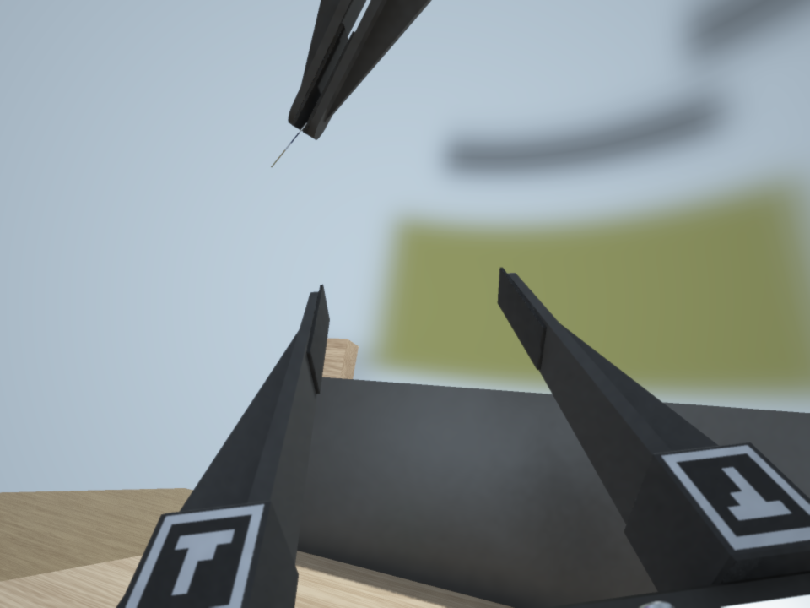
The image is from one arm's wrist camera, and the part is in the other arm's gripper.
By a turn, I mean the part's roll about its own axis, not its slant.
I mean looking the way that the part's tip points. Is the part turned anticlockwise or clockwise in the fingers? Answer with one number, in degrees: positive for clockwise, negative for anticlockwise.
-18
